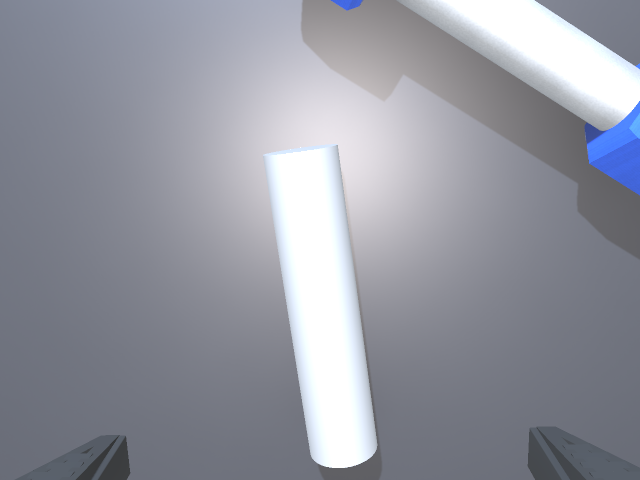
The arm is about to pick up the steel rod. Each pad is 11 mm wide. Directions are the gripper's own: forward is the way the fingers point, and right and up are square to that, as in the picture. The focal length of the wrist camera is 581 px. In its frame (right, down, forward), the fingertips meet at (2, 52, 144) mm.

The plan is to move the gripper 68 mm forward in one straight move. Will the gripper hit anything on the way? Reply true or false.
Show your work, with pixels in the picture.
Path of the gripper's tip: (326, 450) to (328, 343)
Height above the table: 112 mm to 44 mm
Nothing is in the way.
Answer: false

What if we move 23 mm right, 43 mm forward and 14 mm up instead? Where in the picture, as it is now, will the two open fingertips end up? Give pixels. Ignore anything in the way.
(242, 335) and (558, 327)

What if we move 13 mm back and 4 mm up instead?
(106, 470) and (548, 462)

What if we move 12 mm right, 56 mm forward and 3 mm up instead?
(218, 351) and (510, 344)

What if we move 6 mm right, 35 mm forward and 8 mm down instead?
(189, 411) and (508, 404)
